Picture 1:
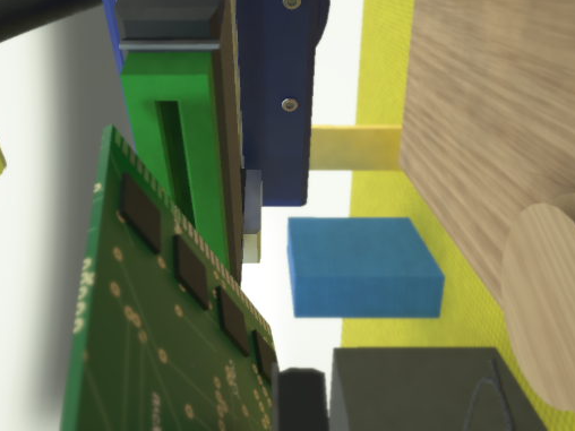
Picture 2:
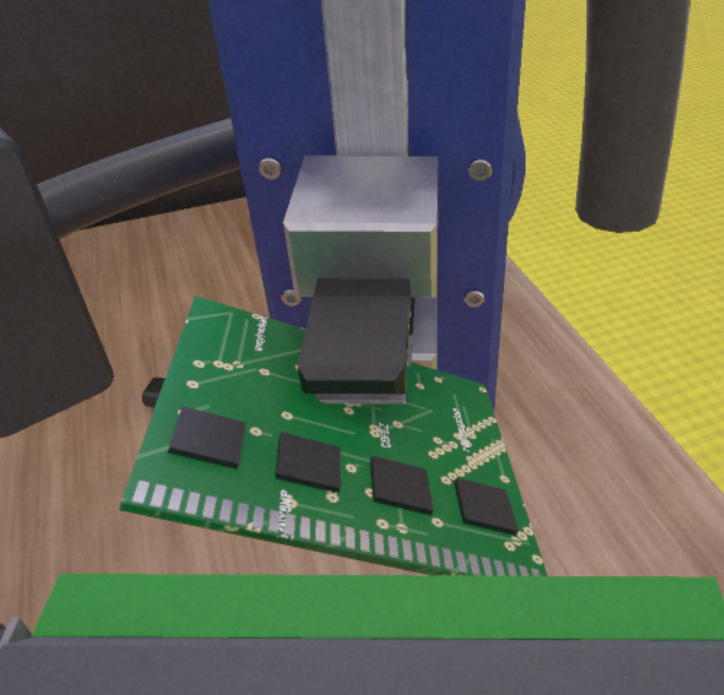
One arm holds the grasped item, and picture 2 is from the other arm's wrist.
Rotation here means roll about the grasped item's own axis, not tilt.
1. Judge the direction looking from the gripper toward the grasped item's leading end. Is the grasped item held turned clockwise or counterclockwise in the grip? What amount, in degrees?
counterclockwise, 25°
